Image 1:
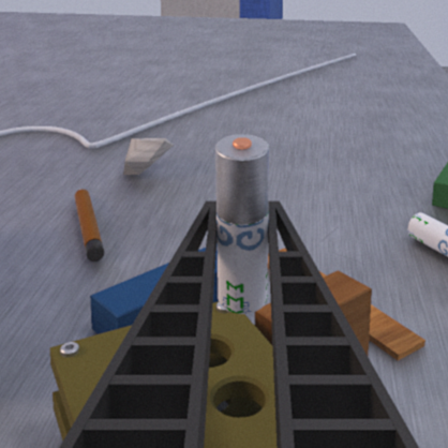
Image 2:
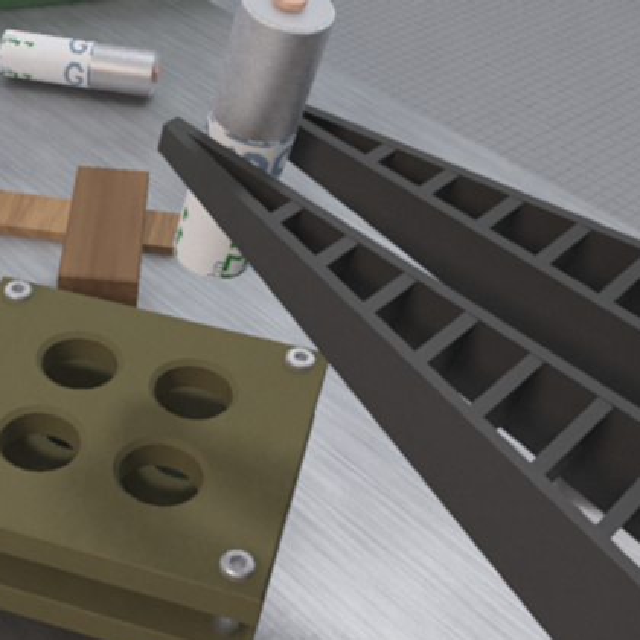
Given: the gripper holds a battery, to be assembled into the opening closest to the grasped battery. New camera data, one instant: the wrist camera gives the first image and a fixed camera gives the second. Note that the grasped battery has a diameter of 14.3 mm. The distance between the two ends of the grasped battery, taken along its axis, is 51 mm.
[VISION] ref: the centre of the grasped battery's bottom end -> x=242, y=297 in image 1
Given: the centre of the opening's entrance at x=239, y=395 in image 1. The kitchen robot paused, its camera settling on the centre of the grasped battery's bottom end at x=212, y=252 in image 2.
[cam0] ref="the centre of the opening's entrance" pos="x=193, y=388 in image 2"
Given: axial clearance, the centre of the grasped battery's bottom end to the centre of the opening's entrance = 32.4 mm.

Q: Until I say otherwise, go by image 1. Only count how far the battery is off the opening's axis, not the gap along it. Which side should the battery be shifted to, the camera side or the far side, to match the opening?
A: The camera side, 1 mm.
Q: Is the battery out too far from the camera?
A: Yes
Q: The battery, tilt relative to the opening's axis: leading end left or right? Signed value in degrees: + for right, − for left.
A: 1
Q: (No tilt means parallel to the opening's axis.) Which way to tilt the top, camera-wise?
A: Away from the camera.
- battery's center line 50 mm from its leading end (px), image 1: x=242, y=145
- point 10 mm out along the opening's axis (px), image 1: x=239, y=366
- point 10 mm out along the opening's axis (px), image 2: x=199, y=350
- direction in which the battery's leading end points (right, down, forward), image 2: [-0.13, 0.63, 0.77]
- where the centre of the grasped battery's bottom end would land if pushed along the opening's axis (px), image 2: x=192, y=384
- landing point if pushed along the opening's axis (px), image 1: x=241, y=393
